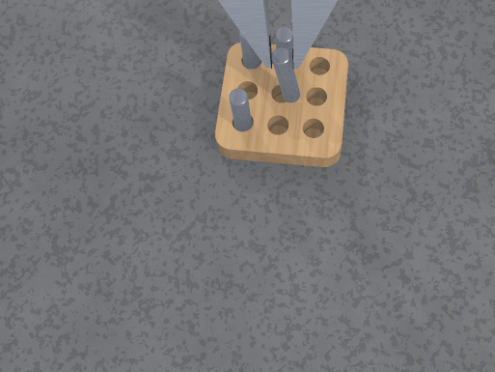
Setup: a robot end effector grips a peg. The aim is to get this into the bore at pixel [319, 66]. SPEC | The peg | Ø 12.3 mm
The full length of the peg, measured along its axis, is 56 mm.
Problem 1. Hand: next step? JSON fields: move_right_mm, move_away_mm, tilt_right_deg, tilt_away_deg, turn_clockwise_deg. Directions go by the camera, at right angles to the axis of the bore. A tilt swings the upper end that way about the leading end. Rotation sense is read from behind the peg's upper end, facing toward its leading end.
{"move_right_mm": 19.6, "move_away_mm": 26.8, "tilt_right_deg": 6, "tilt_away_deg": 0, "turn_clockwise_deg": 0}
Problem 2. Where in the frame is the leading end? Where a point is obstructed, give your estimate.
(291, 95)
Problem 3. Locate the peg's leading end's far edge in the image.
(291, 88)
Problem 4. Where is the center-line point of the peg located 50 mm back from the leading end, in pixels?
(281, 60)
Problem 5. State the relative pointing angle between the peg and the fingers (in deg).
6°
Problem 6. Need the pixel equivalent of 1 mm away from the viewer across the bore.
1.2
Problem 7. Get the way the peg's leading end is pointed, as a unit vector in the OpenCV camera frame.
[0.13, 0.39, 0.91]
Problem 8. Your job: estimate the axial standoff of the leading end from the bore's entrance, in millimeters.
6 mm
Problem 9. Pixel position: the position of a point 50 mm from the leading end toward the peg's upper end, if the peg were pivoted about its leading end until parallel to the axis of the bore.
(290, 59)
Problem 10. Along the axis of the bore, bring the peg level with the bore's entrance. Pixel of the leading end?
(291, 98)
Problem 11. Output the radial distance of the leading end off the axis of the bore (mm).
33 mm
